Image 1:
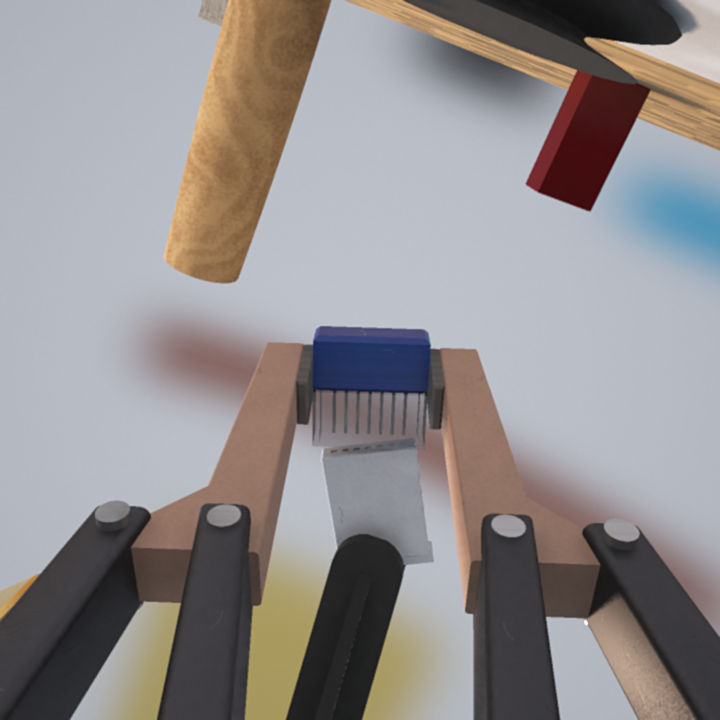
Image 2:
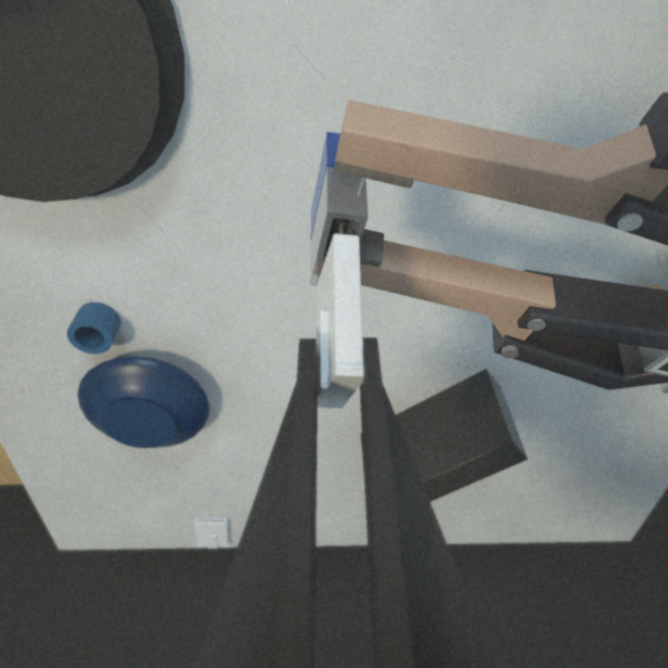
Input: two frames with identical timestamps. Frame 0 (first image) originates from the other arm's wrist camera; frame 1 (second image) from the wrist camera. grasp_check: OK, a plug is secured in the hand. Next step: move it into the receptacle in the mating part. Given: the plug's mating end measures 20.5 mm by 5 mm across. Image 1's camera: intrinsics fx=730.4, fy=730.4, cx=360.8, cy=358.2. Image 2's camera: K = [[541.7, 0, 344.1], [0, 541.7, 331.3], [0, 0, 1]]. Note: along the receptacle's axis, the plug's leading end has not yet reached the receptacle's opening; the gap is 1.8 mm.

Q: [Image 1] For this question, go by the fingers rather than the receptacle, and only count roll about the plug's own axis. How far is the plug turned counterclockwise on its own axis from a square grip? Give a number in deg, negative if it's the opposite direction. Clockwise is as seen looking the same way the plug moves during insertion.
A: -11
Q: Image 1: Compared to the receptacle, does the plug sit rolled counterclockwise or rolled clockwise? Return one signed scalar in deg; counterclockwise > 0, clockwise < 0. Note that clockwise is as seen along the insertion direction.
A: 0
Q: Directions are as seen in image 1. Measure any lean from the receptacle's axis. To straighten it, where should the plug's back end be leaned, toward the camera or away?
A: It should be leaned away from the camera.
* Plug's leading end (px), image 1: (368, 447)
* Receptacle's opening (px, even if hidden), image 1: (368, 439)
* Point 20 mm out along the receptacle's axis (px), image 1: (365, 519)
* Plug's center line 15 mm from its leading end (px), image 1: (377, 508)
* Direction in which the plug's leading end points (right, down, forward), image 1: [-0.14, -0.94, -0.30]
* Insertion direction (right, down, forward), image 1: [0.03, -0.94, -0.34]
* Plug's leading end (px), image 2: (336, 260)
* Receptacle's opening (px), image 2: (336, 253)
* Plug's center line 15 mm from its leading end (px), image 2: (338, 327)
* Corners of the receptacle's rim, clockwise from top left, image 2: (332, 217), (359, 220), (339, 284), (316, 282)
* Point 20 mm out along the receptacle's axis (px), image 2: (338, 335)
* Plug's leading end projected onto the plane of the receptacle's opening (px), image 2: (336, 253)
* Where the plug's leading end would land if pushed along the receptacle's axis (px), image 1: (368, 439)
